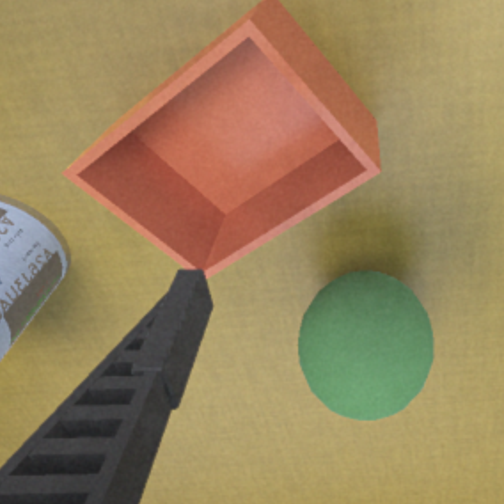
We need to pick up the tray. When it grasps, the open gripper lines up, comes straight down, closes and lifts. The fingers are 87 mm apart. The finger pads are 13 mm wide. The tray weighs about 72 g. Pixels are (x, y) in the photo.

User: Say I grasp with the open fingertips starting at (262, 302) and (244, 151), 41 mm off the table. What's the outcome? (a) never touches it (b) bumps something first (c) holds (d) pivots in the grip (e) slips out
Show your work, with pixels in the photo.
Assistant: Way in: clear.
The fingers overlap it by 4 mm from their tips.
Width at the pads: 15 mm
Once gripped, the pads press on it head-on.
Weight: about 72 g
Center of mass: (238, 138), 40 mm horizontally from the middle of where it's gripped
The pads can hold that.
Answer: c
